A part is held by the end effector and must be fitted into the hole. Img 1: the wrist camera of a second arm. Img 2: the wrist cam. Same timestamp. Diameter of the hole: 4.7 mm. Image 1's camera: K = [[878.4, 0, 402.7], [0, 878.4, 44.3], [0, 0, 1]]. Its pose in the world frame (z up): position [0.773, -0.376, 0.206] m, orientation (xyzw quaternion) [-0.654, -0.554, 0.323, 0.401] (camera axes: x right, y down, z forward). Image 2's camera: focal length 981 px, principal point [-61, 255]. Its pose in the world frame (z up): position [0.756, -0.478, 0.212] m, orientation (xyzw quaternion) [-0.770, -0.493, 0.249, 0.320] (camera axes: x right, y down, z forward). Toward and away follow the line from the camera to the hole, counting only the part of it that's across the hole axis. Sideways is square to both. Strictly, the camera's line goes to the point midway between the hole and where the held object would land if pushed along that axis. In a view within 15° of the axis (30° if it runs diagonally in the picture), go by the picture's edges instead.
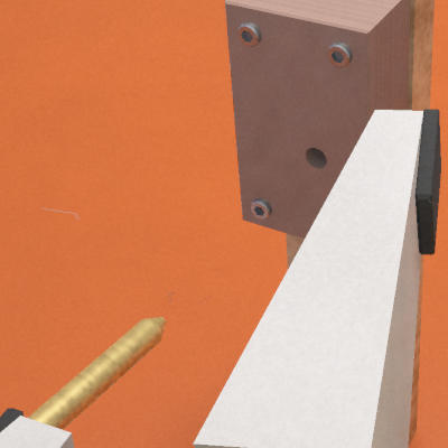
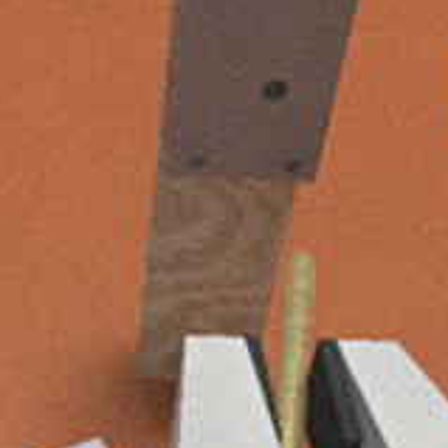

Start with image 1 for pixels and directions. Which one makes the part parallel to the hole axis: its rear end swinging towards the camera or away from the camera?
towards
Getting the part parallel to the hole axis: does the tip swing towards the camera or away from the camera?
away
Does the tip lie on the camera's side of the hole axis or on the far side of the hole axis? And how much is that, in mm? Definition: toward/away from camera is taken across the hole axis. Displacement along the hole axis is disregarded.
2 mm to the camera's side
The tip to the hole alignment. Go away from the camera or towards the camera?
away
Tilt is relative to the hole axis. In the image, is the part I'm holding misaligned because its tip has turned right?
Yes
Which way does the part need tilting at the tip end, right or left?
Left
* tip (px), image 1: [163, 320]
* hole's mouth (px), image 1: [316, 158]
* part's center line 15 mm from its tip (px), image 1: [82, 391]
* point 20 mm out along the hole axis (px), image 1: [262, 218]
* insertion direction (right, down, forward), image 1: [0.39, -0.43, 0.82]
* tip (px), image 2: [302, 253]
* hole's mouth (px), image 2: [274, 90]
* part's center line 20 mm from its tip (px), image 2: [294, 349]
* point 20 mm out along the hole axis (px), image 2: [283, 153]
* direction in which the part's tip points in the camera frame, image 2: [0.31, -0.66, 0.69]
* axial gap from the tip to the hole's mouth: 48 mm
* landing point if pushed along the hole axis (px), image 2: [277, 79]
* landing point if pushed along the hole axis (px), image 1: [316, 148]
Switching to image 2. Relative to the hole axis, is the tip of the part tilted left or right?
right
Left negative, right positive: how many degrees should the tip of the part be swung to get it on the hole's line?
-8°
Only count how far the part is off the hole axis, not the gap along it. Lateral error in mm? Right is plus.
1 mm
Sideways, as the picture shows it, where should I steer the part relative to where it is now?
Further left
